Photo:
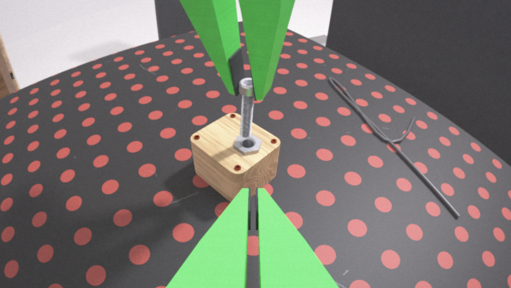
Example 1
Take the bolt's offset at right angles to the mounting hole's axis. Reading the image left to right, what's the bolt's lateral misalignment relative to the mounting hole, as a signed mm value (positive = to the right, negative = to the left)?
-2 mm

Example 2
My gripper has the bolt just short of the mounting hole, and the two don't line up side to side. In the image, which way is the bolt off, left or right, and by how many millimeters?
Left, 2 mm

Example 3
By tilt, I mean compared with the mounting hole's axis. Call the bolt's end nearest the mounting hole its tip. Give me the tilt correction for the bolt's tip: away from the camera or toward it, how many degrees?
Toward the camera, 2°

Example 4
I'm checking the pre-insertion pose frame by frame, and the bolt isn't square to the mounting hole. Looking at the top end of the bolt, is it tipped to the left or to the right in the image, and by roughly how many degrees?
To the right, about 2°
